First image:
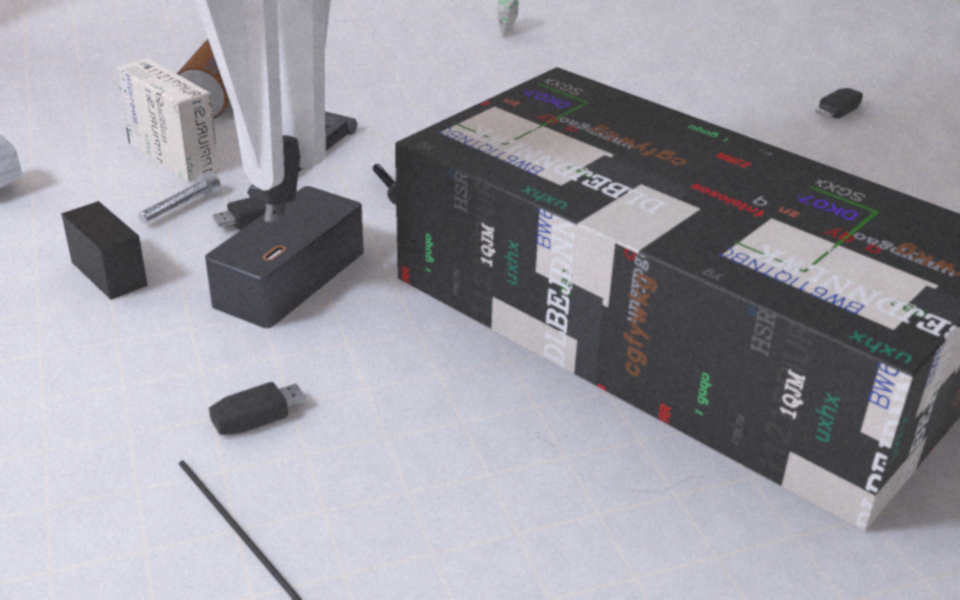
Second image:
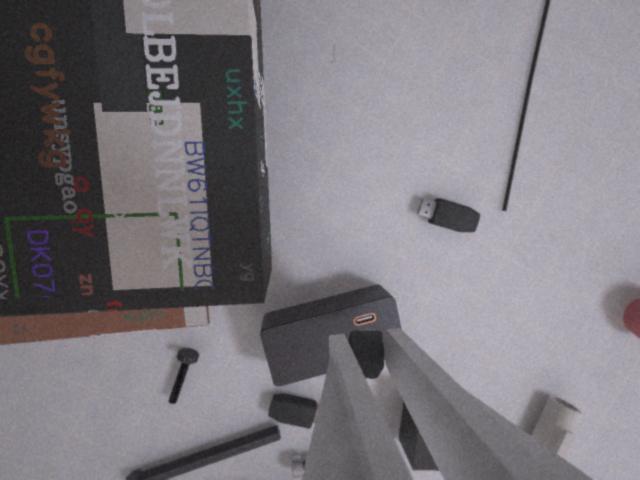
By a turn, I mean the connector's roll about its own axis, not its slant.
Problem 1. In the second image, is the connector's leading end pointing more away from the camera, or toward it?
Away
